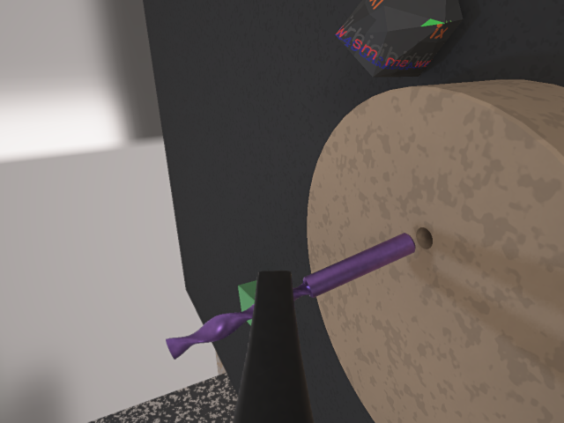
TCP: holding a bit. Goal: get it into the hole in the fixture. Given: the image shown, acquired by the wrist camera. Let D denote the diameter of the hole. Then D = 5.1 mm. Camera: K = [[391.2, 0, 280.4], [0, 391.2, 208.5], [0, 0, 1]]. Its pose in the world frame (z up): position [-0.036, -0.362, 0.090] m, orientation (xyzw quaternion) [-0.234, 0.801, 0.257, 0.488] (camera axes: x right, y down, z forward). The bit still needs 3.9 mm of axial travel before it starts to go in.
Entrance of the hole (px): (424, 238)
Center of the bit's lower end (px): (410, 241)
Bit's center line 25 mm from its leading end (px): (307, 287)
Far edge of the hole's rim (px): (416, 240)
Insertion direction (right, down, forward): [0.90, -0.18, 0.39]
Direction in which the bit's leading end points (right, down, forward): [0.92, -0.39, 0.10]
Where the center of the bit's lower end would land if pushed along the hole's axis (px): (424, 238)

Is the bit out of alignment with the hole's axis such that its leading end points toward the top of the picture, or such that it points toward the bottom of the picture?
Up

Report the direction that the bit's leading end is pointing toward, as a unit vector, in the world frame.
[-0.07, -0.34, -0.94]

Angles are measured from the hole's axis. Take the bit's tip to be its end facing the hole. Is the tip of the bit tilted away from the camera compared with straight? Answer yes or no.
no

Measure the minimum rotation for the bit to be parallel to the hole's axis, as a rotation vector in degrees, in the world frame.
[20, -4, 0]
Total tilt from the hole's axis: 20°
